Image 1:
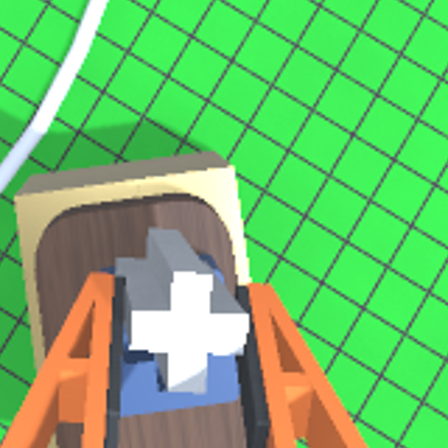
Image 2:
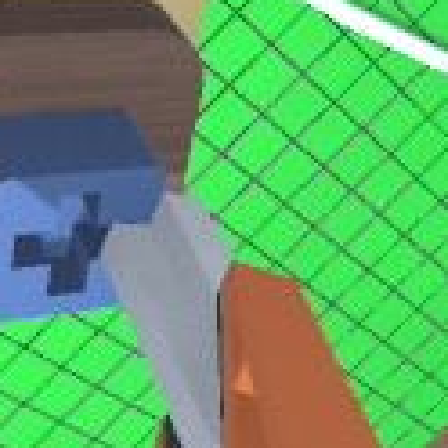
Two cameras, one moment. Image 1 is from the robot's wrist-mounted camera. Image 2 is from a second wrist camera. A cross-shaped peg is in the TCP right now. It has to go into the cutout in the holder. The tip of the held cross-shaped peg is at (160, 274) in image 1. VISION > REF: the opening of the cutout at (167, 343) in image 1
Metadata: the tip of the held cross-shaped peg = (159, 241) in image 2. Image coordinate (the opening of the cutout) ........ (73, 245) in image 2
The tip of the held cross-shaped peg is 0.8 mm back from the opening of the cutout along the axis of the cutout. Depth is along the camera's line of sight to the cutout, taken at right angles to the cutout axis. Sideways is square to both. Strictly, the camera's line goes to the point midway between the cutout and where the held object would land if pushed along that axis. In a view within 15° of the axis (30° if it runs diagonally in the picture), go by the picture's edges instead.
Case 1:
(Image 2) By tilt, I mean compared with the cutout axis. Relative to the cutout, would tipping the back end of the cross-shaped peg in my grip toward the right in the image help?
Yes

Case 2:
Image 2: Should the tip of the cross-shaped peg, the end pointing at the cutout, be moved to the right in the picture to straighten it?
No

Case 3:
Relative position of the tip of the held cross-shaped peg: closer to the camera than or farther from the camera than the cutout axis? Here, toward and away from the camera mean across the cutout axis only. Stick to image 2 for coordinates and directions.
Farther

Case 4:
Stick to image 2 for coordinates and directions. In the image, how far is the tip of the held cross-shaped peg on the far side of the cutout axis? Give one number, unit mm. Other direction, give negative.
8.0

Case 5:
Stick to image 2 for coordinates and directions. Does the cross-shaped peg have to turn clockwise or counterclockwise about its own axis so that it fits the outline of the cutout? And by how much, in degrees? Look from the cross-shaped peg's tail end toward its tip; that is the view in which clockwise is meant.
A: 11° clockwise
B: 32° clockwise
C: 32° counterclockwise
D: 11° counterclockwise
D

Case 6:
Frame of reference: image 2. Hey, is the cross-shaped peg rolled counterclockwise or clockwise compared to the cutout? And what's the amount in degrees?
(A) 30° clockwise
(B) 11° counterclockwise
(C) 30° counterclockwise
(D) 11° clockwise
D

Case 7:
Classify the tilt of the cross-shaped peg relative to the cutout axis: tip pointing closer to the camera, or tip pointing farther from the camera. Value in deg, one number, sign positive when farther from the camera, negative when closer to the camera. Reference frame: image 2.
-3

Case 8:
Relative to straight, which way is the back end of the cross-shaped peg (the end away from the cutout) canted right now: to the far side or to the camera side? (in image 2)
Far side

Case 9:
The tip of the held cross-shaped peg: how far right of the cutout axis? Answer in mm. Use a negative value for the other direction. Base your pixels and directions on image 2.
13.3

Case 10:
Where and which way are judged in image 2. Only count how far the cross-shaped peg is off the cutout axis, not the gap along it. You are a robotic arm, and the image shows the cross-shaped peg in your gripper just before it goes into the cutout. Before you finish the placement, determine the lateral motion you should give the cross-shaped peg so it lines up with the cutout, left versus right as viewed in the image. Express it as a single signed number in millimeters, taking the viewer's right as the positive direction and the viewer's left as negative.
-13.3 mm

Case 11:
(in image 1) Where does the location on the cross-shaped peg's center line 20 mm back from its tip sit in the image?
(171, 297)

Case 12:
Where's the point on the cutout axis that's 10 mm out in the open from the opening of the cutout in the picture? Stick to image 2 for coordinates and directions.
(91, 285)

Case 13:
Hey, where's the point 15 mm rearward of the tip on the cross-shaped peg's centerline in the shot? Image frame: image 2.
(191, 304)

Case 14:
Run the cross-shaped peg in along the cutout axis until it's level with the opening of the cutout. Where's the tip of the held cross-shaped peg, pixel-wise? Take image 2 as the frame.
(158, 238)

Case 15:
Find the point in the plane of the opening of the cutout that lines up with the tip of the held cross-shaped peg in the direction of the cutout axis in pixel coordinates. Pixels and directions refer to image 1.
(160, 273)

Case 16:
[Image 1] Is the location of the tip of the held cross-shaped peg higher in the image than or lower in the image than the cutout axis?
Higher

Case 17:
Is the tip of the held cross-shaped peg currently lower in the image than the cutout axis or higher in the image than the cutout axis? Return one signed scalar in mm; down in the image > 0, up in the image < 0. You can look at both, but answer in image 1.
-15.4
